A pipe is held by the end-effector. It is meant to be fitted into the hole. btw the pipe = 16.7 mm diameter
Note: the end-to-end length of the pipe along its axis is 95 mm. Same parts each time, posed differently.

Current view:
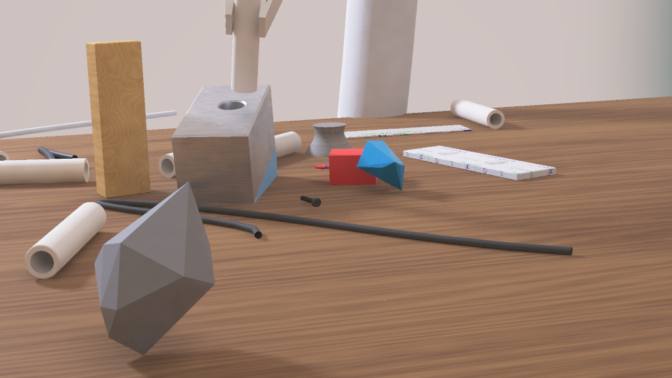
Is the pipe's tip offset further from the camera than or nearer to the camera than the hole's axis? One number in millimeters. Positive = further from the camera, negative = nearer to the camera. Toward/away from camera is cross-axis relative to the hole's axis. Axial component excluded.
1.9

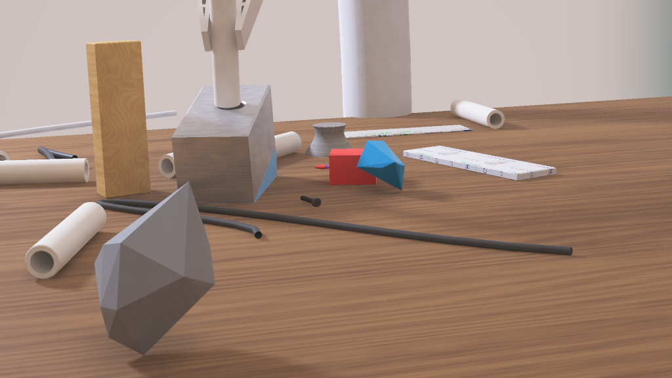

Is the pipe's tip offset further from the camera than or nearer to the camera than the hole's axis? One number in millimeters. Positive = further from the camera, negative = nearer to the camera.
1.4

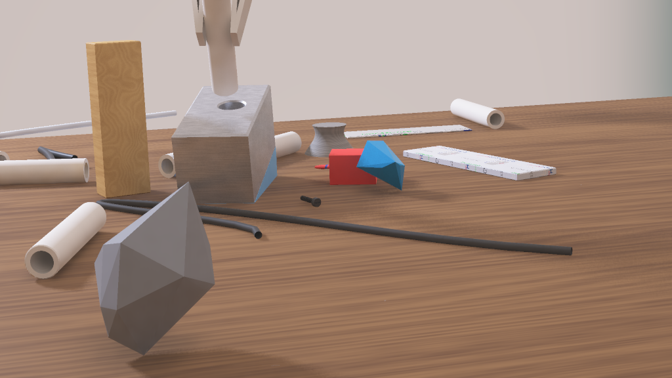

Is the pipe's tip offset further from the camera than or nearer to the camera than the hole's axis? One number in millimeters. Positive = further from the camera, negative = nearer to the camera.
-3.0

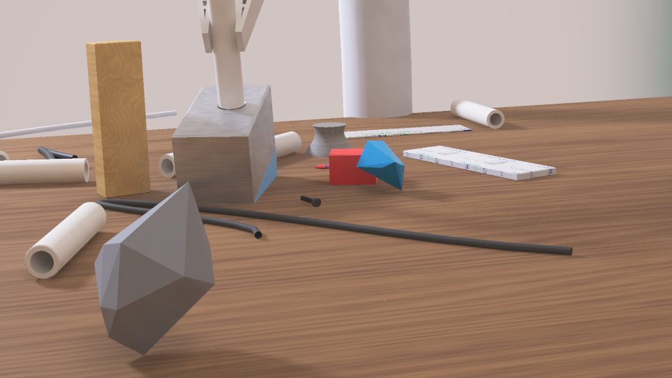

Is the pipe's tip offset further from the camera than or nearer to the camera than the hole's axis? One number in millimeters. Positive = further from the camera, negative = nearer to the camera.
0.0

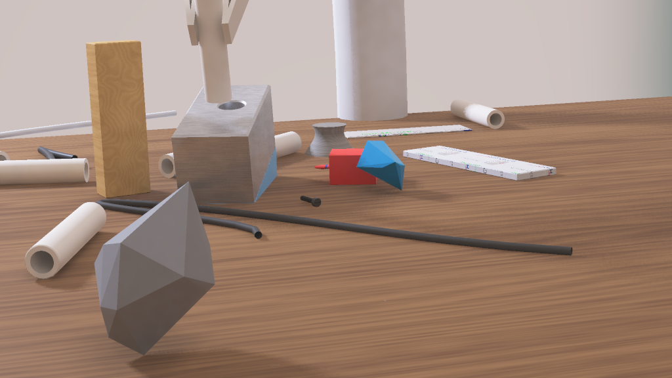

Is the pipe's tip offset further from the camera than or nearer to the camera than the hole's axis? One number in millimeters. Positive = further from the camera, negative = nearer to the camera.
-15.9

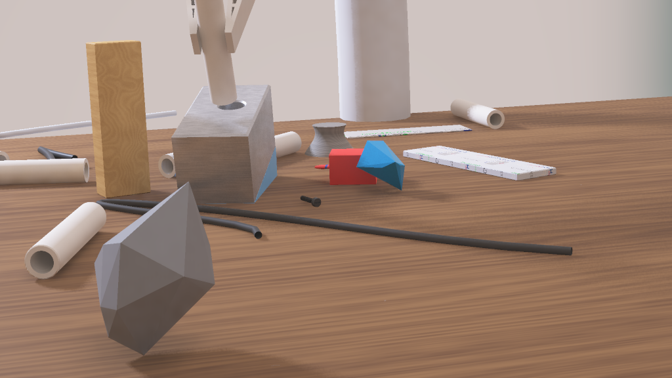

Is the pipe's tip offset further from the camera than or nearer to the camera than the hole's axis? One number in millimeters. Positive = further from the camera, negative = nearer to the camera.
-15.2

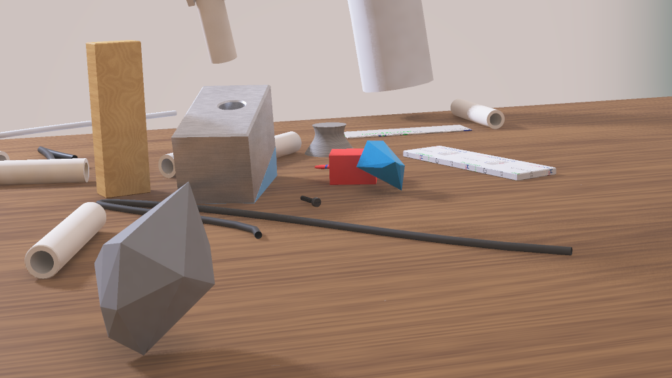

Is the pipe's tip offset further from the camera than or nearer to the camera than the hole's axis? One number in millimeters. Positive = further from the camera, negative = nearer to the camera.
-20.4
